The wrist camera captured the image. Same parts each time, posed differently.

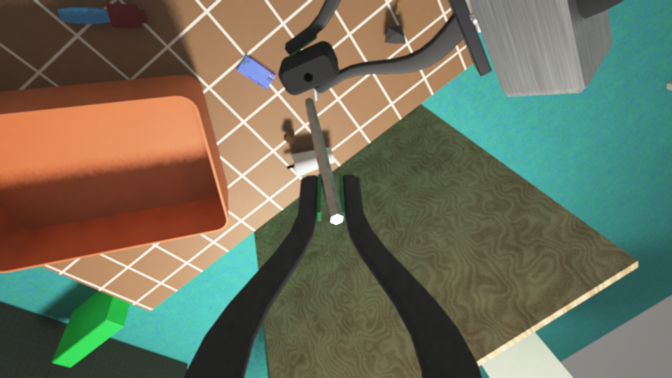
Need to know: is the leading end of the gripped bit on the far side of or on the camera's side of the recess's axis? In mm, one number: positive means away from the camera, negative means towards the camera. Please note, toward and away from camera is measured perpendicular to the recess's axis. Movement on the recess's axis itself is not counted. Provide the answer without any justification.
1.6
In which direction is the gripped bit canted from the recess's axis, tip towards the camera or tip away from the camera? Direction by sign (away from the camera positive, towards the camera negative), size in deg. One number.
3.2
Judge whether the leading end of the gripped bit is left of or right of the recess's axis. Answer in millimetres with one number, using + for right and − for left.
1.7
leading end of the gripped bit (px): (309, 101)
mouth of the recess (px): (308, 77)

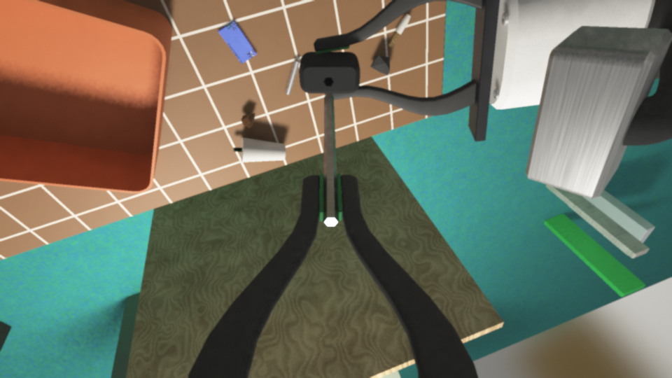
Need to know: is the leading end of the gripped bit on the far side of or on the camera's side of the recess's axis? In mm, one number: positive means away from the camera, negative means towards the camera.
0.0
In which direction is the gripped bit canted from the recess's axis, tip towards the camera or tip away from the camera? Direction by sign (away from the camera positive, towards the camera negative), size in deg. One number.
0.0
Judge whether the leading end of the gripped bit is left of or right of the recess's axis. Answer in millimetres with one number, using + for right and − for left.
0.0
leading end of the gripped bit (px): (328, 96)
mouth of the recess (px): (328, 81)
